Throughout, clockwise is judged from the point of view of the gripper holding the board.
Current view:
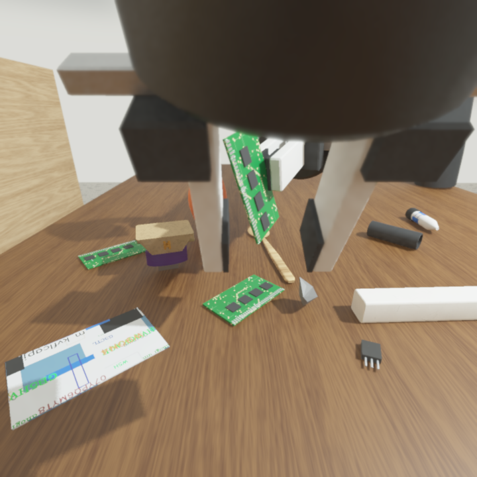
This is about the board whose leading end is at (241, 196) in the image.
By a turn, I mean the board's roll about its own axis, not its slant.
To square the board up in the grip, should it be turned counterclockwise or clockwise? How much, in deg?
13° counterclockwise
